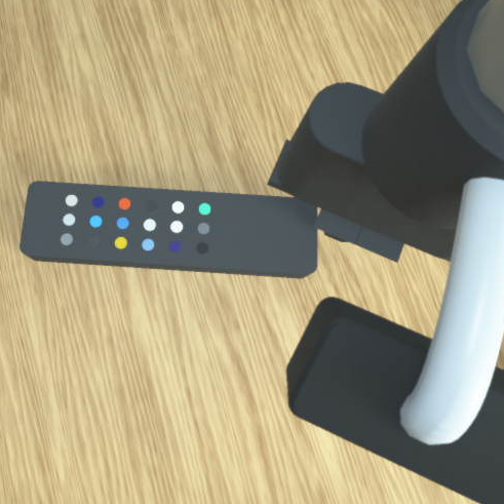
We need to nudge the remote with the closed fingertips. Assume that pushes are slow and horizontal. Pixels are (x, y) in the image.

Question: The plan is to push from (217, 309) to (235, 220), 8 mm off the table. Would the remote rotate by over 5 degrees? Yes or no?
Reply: Yes
